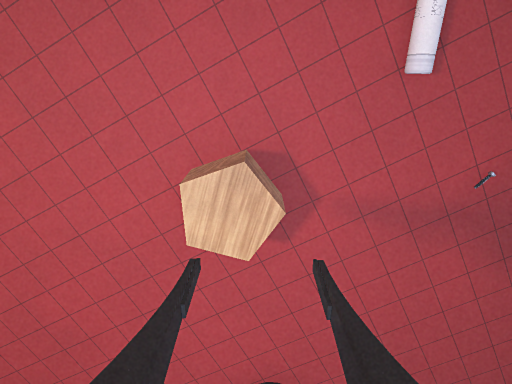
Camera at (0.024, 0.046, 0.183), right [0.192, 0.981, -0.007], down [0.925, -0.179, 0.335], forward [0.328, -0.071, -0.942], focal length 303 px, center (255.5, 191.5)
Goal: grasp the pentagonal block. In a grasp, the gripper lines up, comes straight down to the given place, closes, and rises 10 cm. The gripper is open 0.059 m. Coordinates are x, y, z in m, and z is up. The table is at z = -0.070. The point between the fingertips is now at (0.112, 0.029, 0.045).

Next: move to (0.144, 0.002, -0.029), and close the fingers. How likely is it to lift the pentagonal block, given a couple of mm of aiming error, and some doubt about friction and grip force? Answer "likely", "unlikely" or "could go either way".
unlikely

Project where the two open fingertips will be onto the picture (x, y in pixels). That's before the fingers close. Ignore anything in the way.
(194, 251) and (268, 252)

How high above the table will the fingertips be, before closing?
0.041 m
